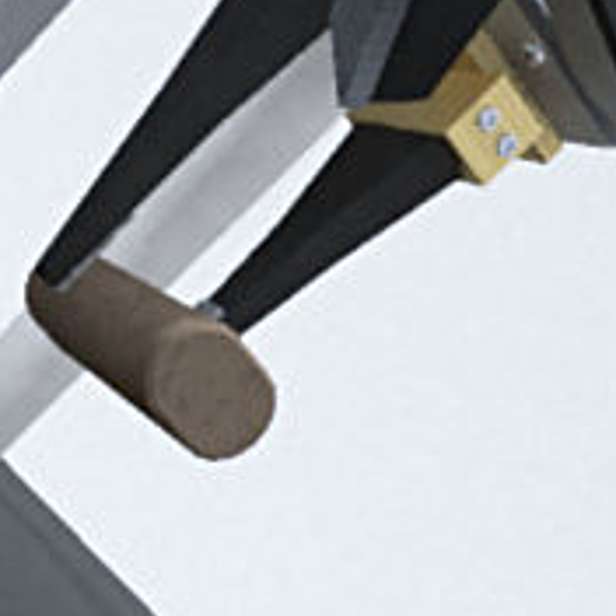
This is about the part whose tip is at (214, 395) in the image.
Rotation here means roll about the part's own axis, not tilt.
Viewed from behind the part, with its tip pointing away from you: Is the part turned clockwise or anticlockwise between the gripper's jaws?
anticlockwise
